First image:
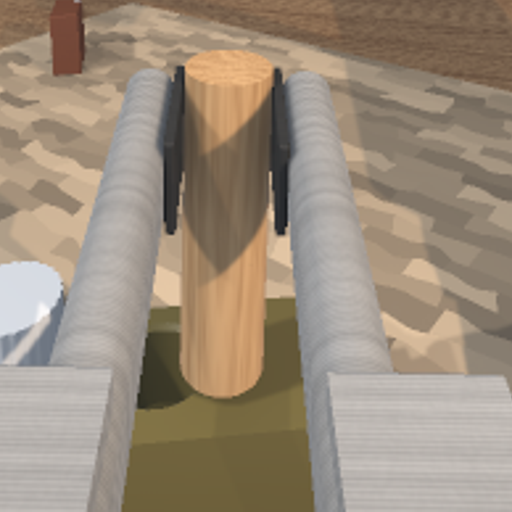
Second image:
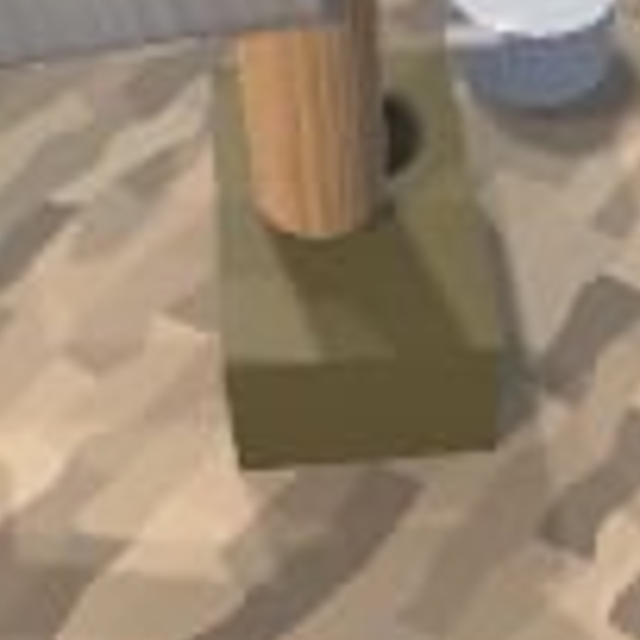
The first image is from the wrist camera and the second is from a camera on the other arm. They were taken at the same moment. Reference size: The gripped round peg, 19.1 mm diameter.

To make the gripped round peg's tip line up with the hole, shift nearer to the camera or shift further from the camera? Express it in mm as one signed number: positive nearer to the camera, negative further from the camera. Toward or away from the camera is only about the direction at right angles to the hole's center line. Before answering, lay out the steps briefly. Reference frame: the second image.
The second image: lower end at (321, 187), hole at (345, 131)
The first image: lower end at (221, 361), hole at (157, 362)
Let g be the gap along the axis, d the offset away from the second image's camera, and s the offset to the right in the second image
s ≈ -4.1 mm
In the second image it looks -7.9 mm out along the axis: 0.74 g + 0.68 d + 0.01 s = -7.9
In the first image it looks 14.5 mm across the axis (right is positive): -0.99 d + 0.12 s = 14.5
Solving: g = 3.3 mm, d = -15.1 mm
=> -15.1
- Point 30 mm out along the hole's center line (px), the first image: (151, 245)
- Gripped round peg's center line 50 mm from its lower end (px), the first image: (226, 159)
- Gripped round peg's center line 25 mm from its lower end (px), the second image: (309, 63)
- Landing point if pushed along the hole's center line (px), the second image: (322, 202)
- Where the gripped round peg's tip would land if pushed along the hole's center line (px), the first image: (222, 373)

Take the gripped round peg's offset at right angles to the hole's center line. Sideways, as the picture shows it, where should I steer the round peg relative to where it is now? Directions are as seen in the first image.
Further left
